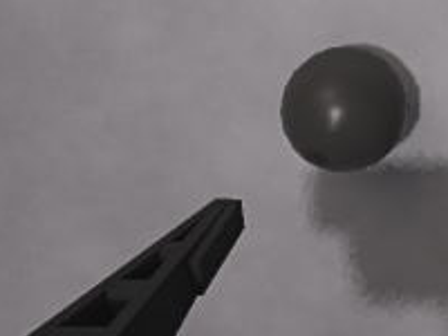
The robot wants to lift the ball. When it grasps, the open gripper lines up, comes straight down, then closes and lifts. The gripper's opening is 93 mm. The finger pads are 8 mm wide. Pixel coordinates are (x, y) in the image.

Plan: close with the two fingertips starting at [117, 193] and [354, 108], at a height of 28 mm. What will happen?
A finger hits the ball on the way in.
